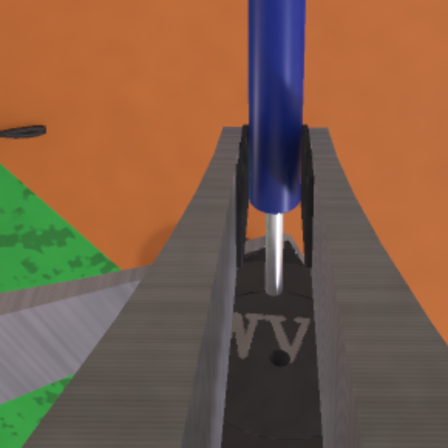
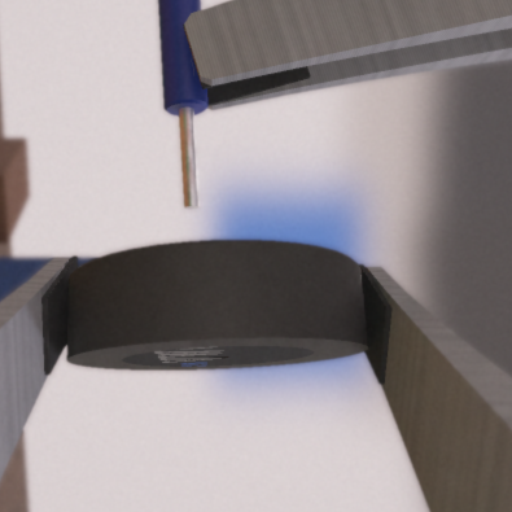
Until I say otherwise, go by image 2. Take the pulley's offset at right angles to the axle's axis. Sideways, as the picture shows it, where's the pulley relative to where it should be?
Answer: Too far right
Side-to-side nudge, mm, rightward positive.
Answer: -3.8 mm
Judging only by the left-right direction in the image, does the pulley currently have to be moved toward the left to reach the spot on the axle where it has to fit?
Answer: Yes
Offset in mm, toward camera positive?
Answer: -1.3 mm
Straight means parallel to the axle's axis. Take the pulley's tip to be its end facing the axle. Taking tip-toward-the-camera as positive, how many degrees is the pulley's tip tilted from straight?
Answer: -6 degrees
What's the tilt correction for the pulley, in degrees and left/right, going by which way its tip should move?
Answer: 2° left
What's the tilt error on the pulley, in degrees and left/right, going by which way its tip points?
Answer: 2° right
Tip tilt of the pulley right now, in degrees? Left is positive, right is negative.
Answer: -2°
